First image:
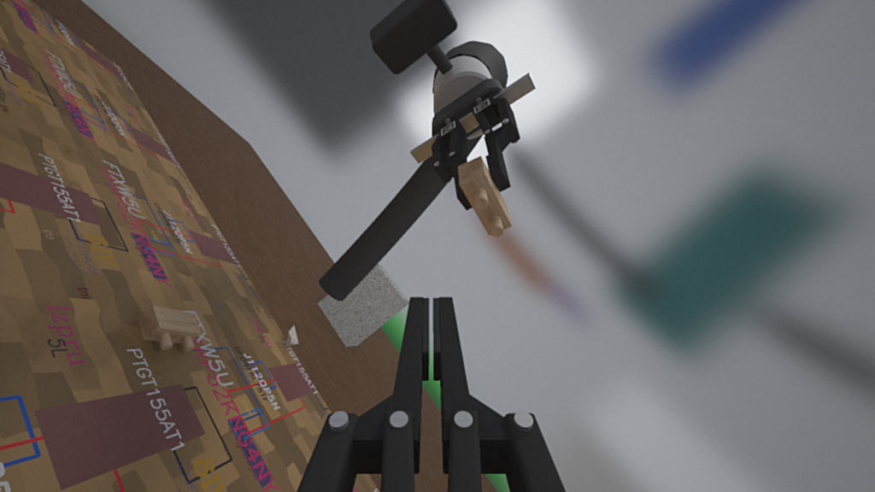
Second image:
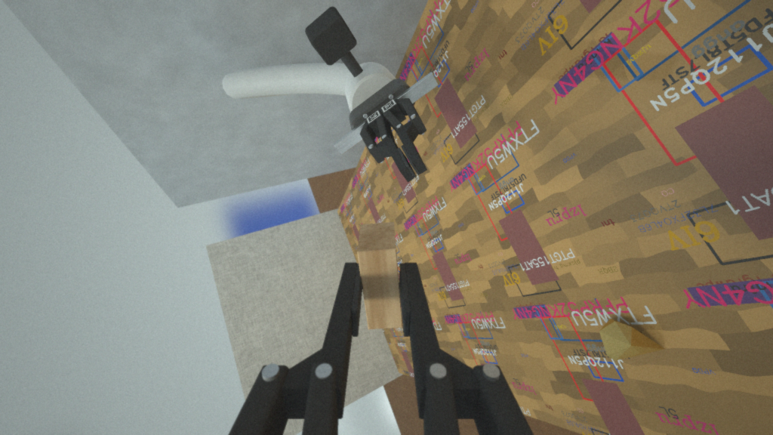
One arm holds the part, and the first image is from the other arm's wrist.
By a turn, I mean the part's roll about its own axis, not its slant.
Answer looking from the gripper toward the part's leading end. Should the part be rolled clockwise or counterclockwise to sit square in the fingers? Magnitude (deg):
clockwise, 5 degrees
